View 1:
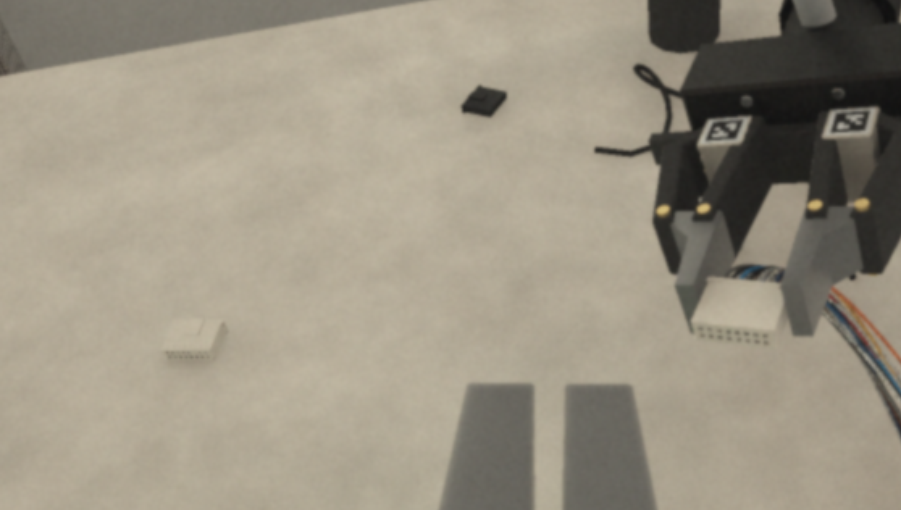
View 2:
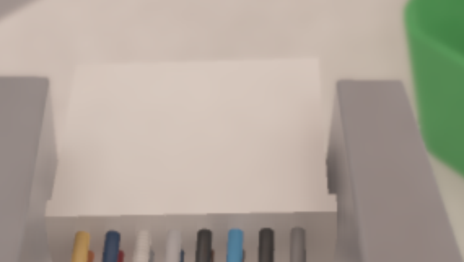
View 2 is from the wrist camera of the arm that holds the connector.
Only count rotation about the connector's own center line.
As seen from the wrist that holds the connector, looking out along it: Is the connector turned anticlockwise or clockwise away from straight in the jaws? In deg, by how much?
Anticlockwise, 5°
